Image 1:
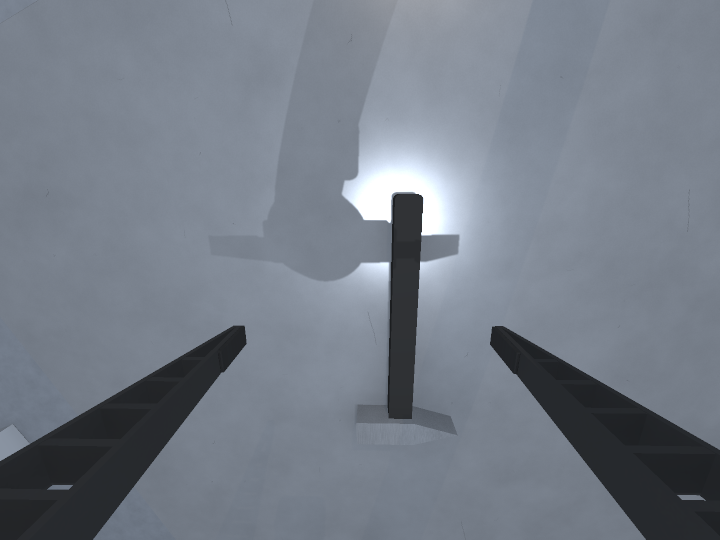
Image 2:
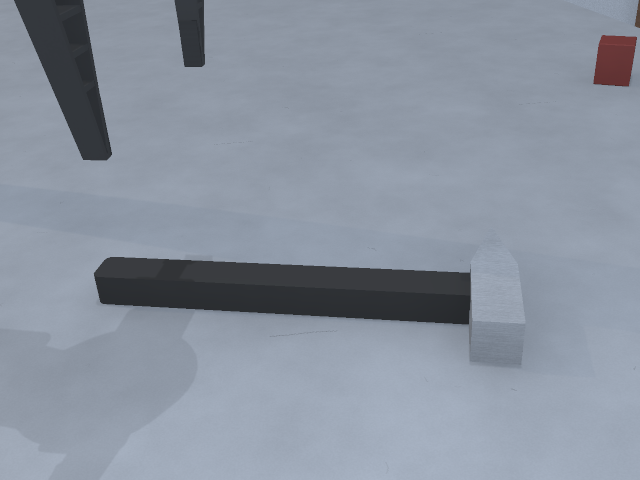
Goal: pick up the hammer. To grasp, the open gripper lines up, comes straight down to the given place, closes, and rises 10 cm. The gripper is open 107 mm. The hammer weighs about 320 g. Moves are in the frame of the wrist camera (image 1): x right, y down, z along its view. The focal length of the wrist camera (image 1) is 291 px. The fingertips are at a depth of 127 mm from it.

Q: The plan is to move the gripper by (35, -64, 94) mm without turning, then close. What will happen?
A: It swings in the fingers, since they grip too far from its center of mass.
